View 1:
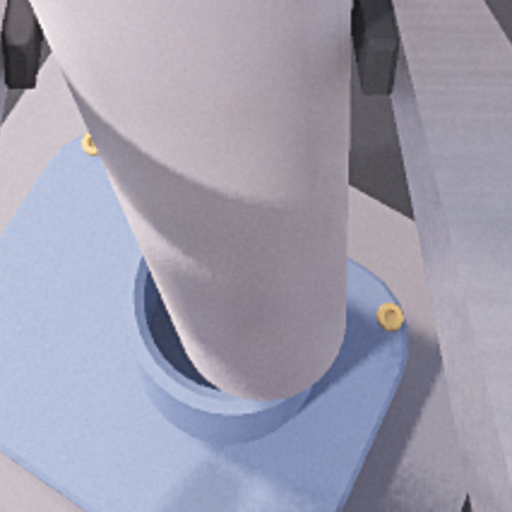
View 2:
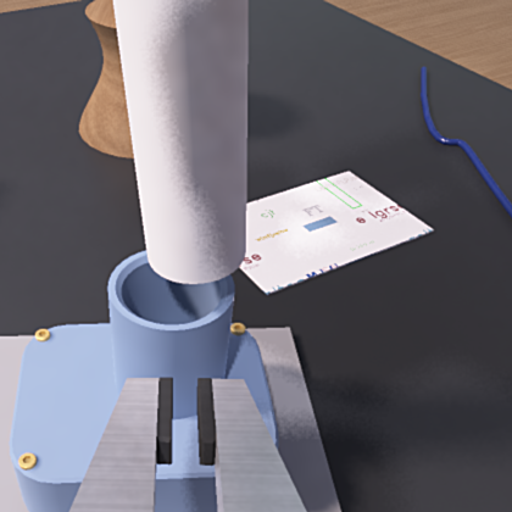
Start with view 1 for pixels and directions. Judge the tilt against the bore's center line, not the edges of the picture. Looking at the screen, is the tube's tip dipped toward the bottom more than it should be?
Yes
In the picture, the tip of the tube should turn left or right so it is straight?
left
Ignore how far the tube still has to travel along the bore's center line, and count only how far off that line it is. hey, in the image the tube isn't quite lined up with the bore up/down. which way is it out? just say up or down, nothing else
down
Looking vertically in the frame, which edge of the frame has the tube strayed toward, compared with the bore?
The bottom edge
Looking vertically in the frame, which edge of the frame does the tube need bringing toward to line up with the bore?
The top edge
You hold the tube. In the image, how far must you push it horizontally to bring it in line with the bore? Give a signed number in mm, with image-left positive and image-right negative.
+3.8 mm
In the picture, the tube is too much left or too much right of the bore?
Too much right
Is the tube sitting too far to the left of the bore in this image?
No
